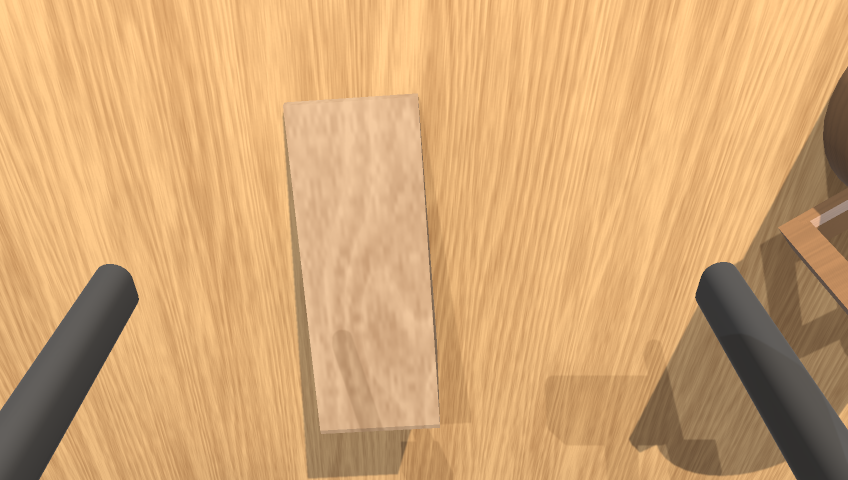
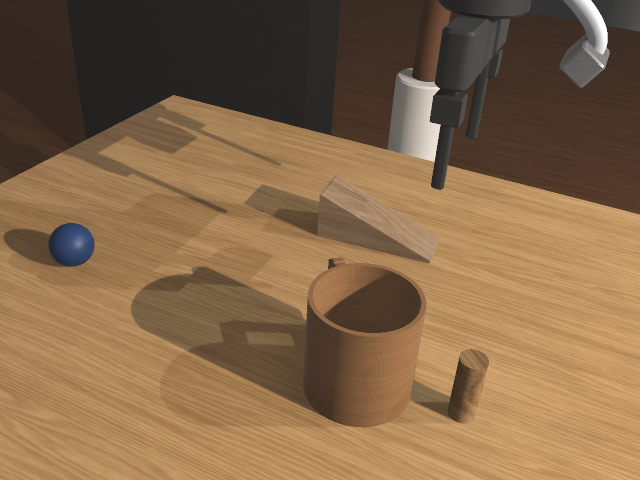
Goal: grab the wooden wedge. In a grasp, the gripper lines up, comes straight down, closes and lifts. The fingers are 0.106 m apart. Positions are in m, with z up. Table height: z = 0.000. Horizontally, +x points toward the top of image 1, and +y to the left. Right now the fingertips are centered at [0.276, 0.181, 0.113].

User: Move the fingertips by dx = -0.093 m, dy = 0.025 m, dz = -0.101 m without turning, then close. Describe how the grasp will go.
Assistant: It's held firmly, and lifts cleanly.

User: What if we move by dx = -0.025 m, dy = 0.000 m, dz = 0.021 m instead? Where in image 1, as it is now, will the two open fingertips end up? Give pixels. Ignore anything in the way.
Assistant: [129, 459] and [701, 456]

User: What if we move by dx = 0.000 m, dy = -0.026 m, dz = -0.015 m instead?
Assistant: [290, 238] and [795, 236]

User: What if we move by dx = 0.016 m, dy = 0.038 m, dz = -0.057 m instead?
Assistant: [52, 90] and [478, 90]

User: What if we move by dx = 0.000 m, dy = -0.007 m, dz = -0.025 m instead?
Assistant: [211, 210] and [685, 209]

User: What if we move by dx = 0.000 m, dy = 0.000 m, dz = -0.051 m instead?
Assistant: [210, 156] and [624, 155]

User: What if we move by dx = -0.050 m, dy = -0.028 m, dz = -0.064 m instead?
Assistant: [340, 280] and [671, 278]
